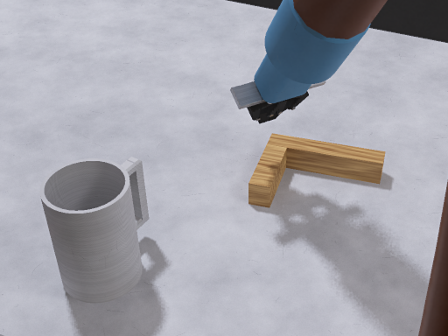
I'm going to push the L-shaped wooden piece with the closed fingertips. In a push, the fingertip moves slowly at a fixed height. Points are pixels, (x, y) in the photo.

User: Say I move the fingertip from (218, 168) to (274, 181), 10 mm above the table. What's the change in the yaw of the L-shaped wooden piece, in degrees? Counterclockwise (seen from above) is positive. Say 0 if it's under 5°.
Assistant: 32
